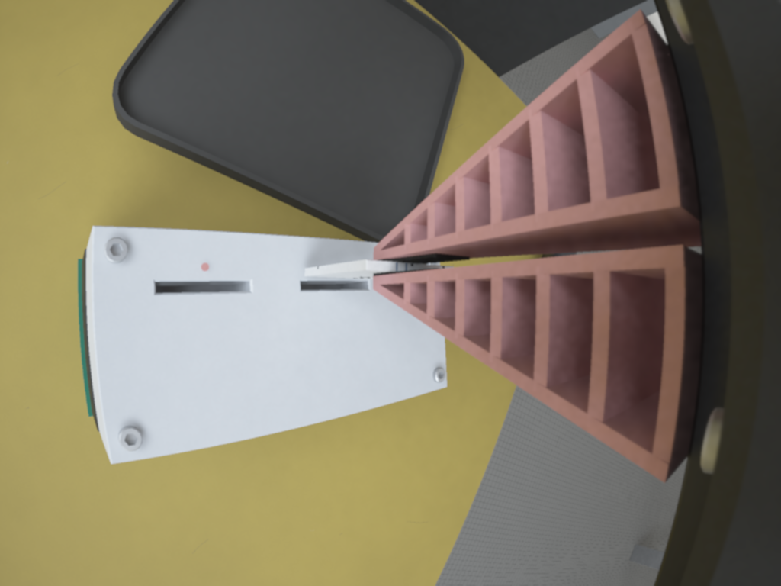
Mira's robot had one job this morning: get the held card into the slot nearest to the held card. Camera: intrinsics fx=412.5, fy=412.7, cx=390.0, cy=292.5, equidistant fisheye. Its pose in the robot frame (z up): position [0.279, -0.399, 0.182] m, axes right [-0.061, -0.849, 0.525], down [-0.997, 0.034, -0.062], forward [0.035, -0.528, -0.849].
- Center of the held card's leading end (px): [343, 274]
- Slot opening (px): [337, 285]
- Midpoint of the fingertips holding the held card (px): [389, 269]
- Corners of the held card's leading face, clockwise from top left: [304, 268], [379, 272], [379, 279], [304, 276]
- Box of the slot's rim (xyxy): [301, 280, 369, 290]
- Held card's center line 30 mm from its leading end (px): [408, 268]
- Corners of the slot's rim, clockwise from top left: [301, 280], [368, 280], [369, 289], [301, 290]
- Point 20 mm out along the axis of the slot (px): [385, 278]
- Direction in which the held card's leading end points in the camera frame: [-0.57, 0.00, 0.82]
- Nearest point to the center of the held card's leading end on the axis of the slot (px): [345, 283]
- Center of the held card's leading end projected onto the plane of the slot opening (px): [335, 275]
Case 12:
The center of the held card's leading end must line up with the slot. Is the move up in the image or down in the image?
Down
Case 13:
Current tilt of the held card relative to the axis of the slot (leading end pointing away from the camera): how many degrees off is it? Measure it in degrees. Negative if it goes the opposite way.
10
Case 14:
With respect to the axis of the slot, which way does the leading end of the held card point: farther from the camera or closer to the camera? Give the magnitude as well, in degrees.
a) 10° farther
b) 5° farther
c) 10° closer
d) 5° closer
a
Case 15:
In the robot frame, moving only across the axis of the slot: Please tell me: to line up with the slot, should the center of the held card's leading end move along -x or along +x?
-x
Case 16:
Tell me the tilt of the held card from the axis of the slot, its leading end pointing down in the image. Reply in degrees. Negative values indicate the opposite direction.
-2
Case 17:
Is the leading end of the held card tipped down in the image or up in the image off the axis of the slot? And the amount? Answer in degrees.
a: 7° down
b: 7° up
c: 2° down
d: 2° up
d
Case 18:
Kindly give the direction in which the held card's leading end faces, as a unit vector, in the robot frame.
[0.06, 0.05, -1.00]
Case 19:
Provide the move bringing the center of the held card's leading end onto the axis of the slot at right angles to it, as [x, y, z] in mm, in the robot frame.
[-2.8, -0.3, -0.1]
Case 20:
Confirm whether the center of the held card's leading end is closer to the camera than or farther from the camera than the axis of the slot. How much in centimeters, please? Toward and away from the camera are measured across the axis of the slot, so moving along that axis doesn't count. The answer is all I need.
0.0 cm
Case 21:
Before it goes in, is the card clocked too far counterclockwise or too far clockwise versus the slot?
clockwise
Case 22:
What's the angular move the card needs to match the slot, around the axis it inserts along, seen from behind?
3 degrees counterclockwise
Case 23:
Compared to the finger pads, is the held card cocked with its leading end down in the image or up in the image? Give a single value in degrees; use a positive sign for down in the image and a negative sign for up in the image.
0
